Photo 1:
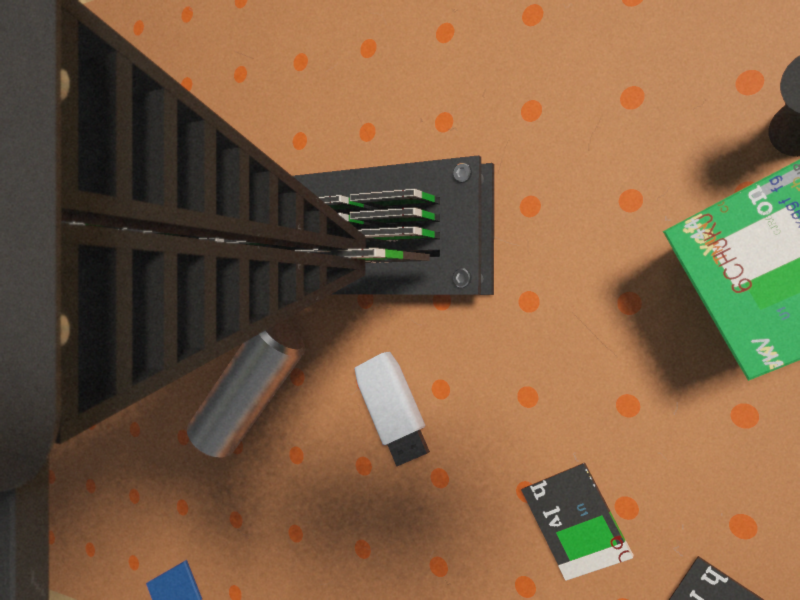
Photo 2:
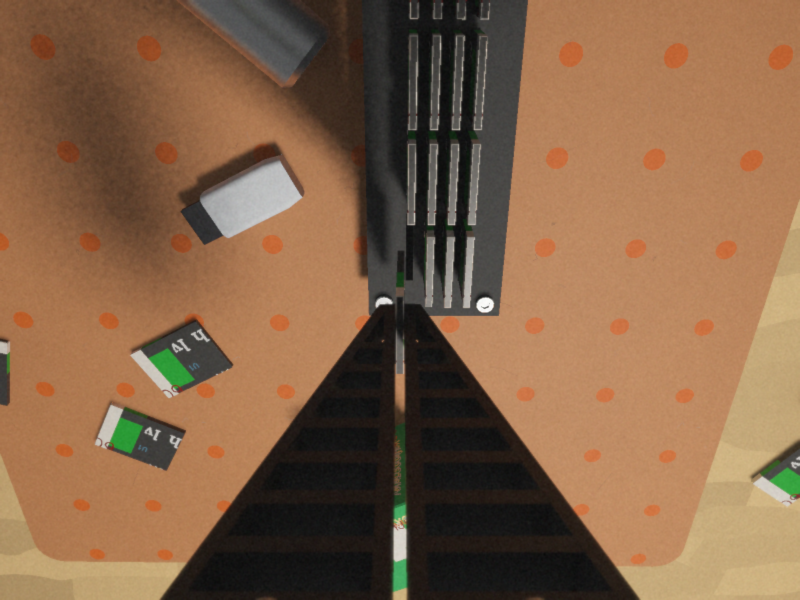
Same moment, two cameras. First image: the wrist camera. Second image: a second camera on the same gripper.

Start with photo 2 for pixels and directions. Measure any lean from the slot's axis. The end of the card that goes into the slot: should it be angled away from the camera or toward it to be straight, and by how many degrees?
Toward the camera, 2°
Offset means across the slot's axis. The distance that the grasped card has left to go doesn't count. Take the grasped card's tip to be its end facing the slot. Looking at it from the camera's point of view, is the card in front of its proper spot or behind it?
behind
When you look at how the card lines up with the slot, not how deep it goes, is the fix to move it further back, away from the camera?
No
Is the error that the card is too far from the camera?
Yes
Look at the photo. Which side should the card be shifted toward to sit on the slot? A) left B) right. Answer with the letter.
B
